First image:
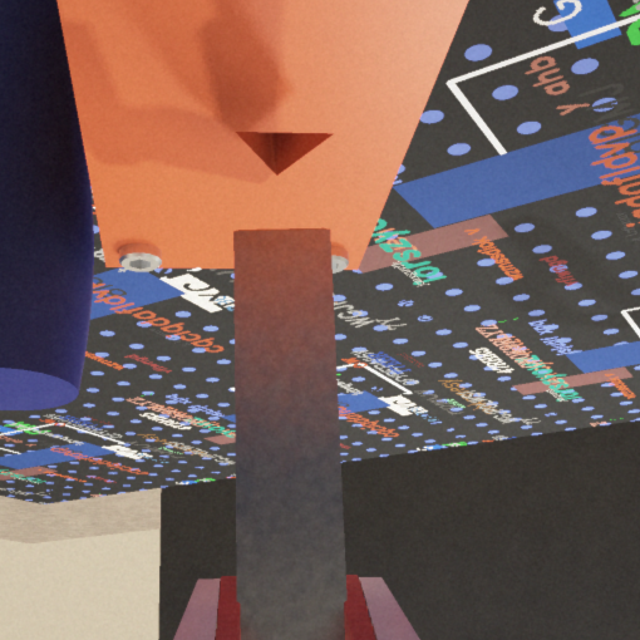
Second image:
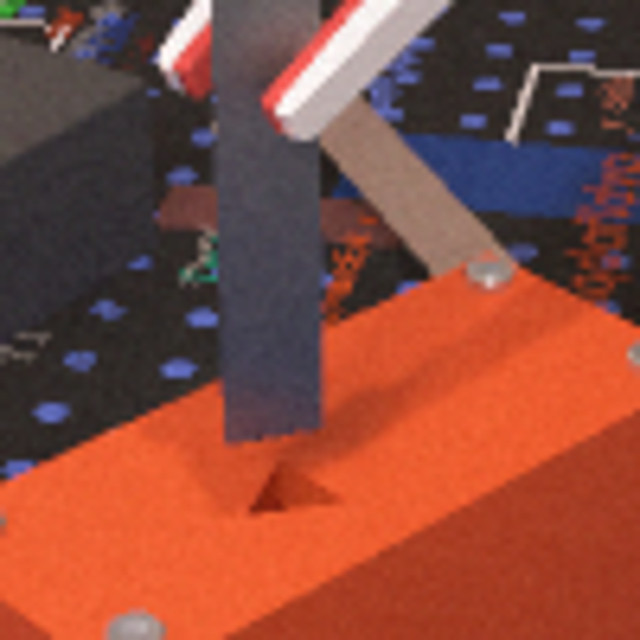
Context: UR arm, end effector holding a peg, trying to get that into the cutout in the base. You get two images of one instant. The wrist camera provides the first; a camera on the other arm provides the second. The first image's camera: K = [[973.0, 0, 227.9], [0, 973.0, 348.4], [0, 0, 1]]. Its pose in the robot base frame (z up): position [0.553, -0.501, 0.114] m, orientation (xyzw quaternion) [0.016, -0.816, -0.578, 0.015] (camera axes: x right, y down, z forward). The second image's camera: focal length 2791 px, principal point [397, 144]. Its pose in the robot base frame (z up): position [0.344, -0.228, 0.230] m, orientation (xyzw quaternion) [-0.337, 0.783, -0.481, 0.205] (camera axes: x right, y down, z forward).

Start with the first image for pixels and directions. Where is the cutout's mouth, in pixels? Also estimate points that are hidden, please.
[282, 147]

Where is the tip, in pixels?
[281, 239]

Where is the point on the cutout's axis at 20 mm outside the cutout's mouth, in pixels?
[286, 302]

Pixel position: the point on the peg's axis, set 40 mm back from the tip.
[290, 581]

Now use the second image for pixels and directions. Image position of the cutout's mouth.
[291, 492]

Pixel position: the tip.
[266, 424]

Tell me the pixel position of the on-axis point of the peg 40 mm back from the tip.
[258, 96]

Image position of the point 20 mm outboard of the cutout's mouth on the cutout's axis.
[288, 339]

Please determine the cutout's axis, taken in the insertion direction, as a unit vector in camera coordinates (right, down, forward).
[0.00, 0.89, 0.45]

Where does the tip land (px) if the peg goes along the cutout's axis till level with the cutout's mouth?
[268, 504]

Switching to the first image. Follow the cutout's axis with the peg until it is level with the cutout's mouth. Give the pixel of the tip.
[279, 162]

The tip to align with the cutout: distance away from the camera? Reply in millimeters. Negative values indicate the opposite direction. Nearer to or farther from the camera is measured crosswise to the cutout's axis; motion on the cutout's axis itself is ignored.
-3.4

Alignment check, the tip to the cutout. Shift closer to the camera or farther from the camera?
closer

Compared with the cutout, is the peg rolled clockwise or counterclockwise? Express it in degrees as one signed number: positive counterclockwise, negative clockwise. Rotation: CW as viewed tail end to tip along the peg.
+4

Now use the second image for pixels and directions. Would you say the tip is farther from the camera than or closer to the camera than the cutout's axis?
closer

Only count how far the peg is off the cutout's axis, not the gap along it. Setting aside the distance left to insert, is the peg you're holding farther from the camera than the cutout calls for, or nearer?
Nearer
